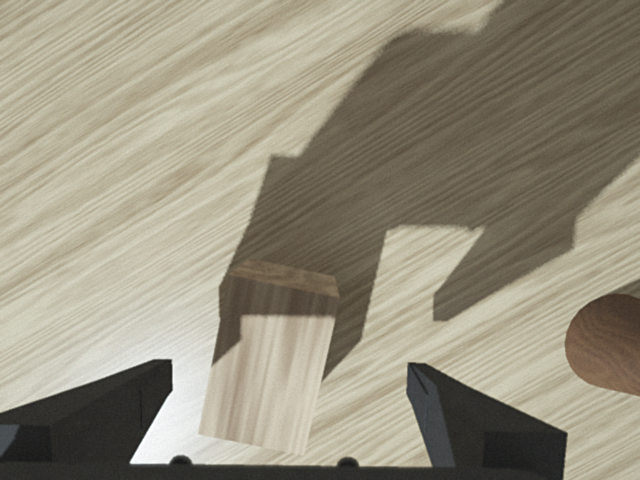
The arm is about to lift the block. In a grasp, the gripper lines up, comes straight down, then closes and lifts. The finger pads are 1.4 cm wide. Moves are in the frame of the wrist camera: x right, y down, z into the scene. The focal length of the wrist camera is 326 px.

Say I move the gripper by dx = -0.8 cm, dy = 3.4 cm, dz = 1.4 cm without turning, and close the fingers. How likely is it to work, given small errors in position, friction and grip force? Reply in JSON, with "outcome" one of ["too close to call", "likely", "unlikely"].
{"outcome": "unlikely"}
